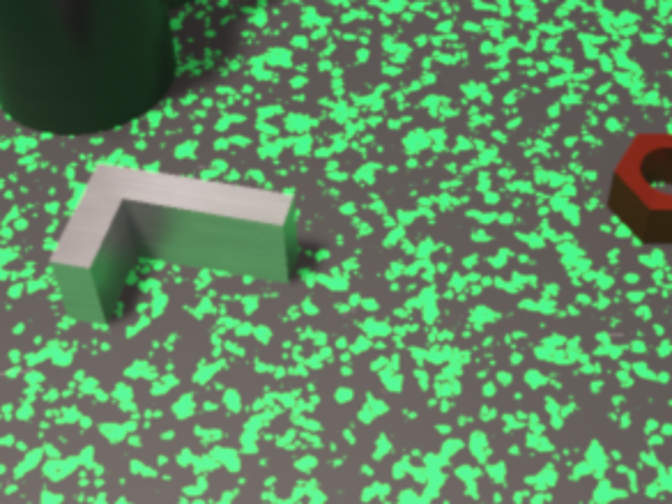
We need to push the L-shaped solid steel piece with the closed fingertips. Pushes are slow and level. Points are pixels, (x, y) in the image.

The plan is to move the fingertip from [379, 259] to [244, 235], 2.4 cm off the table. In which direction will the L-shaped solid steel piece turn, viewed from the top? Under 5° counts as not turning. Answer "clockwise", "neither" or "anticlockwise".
neither
